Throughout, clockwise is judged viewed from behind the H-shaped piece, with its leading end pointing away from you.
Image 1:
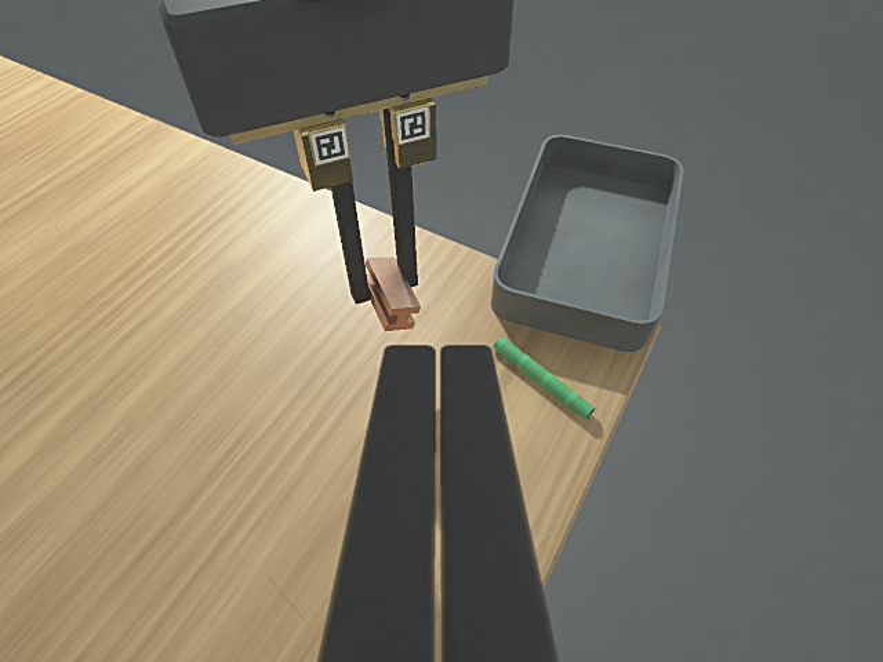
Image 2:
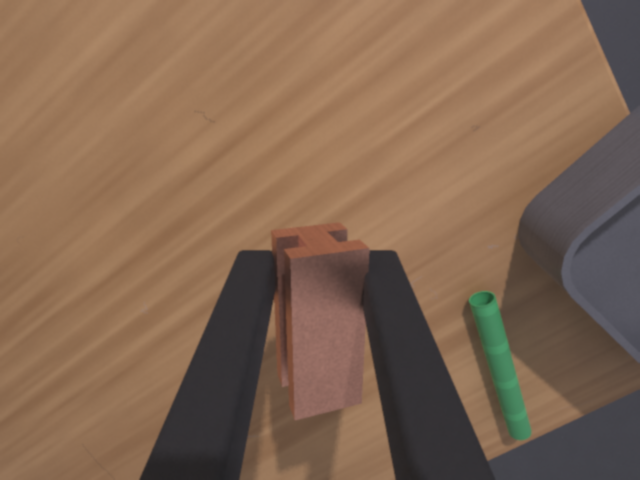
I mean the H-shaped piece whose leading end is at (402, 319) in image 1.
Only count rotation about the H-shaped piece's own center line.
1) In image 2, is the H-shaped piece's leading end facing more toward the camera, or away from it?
away

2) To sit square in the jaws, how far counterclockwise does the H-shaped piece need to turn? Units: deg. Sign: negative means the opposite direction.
-19

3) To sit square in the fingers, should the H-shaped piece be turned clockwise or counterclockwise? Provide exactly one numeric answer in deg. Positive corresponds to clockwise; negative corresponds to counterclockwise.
19
